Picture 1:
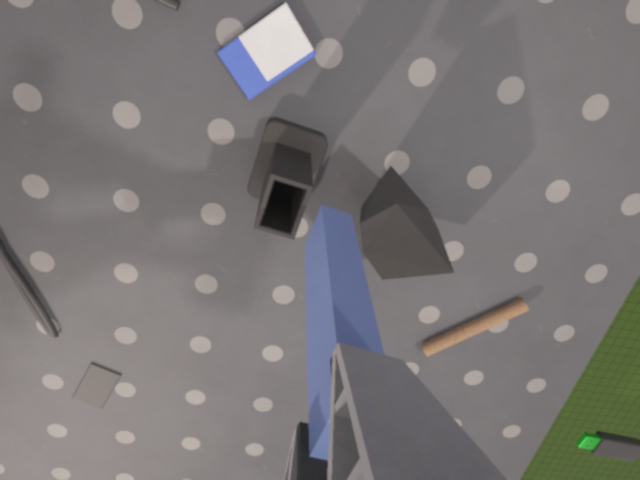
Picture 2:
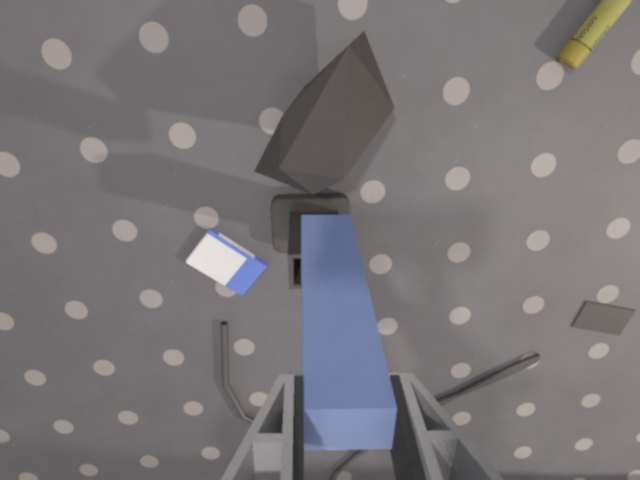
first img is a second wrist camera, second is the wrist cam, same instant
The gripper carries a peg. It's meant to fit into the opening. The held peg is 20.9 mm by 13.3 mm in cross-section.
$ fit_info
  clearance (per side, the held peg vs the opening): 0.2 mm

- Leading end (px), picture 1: [327, 230]
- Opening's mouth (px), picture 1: [283, 208]
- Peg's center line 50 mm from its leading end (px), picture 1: [335, 296]
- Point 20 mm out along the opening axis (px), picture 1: [281, 229]
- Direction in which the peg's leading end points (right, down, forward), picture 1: [-0.04, -0.46, 0.89]
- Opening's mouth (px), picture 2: [316, 271]
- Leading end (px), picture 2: [325, 229]
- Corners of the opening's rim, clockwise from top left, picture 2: [292, 259], [340, 257], [340, 283], [293, 285]
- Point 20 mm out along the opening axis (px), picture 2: [318, 296]
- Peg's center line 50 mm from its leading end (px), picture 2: [333, 294]
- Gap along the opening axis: 0 mm
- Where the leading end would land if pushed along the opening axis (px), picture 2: [325, 229]
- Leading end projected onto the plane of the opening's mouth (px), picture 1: [327, 230]

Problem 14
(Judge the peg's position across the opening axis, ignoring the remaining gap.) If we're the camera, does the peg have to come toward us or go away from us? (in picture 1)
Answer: toward us

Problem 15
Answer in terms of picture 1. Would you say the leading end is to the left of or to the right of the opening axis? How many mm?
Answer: Right, 19 mm

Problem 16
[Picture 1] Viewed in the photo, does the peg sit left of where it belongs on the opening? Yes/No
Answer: No

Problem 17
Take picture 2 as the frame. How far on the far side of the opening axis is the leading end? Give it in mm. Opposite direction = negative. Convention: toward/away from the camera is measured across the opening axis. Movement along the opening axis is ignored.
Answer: -21
